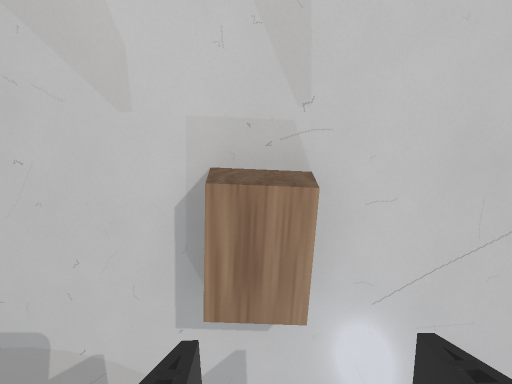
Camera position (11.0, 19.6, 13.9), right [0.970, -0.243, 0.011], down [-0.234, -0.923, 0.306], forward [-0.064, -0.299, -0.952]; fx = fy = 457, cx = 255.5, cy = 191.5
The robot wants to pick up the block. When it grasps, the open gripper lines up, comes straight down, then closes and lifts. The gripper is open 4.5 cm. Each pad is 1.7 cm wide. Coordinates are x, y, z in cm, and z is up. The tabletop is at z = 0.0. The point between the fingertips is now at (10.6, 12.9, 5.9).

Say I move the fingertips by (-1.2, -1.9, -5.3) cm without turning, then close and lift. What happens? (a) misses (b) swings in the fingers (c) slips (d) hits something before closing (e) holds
e
